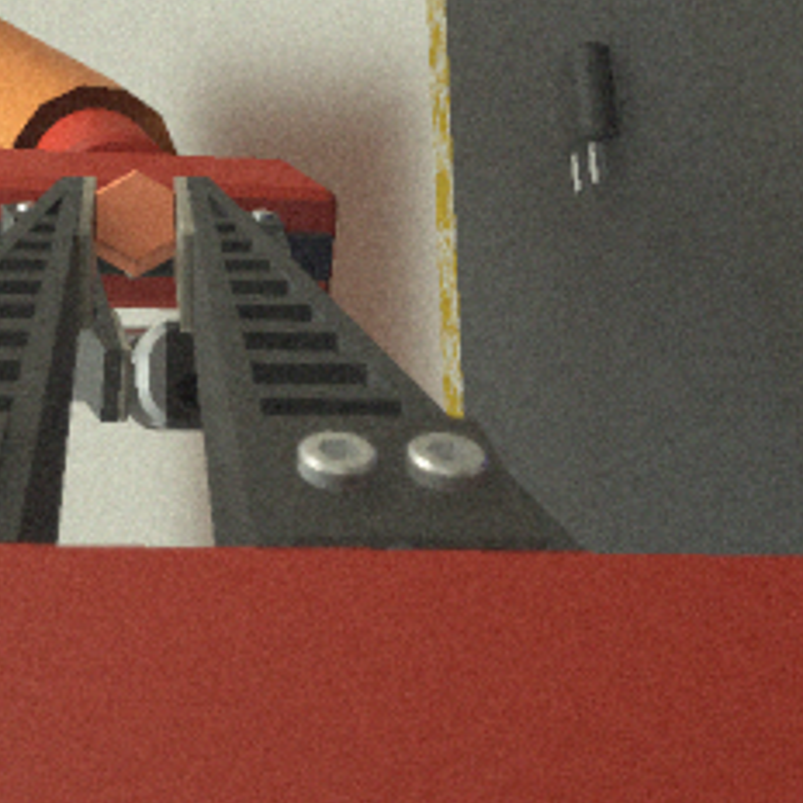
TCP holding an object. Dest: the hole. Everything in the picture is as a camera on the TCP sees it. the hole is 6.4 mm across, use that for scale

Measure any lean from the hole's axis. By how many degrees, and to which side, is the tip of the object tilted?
9° to the right

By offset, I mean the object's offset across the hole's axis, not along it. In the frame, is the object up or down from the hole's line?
It's up from the line in the frame.

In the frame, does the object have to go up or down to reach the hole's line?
It has to go down in the frame.

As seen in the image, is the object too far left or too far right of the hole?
Too far left

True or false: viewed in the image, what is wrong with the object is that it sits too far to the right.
False

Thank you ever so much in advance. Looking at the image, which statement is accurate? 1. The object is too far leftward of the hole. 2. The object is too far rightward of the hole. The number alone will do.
1
